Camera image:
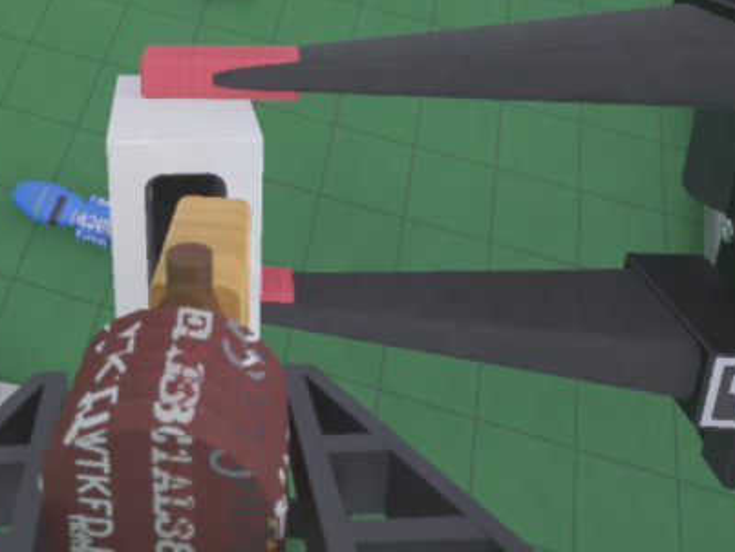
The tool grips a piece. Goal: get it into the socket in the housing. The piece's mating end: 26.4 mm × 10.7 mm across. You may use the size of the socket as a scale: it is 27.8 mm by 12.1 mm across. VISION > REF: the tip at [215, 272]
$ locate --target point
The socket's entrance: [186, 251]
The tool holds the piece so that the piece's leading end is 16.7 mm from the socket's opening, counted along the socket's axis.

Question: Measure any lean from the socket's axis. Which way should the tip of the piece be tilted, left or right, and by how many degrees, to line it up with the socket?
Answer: Left, 9.7 degrees
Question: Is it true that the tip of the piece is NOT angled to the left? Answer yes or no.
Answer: yes
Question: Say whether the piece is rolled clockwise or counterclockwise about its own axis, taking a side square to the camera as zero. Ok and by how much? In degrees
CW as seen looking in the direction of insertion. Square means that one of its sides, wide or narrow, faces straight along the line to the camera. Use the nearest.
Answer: 9.9° counterclockwise
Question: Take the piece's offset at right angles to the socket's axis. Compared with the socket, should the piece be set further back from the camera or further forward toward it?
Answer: Further back
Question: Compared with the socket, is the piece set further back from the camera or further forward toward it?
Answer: Further forward
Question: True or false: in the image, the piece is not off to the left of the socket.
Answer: True
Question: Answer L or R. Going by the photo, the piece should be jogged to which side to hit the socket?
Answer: L
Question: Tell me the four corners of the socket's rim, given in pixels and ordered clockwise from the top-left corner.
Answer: [149, 179], [221, 177], [221, 318], [154, 320]
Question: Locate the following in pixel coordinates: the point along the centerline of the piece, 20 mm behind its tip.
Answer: [199, 353]
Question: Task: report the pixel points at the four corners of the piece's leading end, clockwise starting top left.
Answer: [180, 196], [249, 199], [248, 344], [184, 339]
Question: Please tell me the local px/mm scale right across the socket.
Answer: 5.7
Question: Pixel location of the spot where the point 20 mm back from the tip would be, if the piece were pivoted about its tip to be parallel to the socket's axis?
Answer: [226, 353]
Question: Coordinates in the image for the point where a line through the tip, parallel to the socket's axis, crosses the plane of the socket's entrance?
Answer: [209, 222]
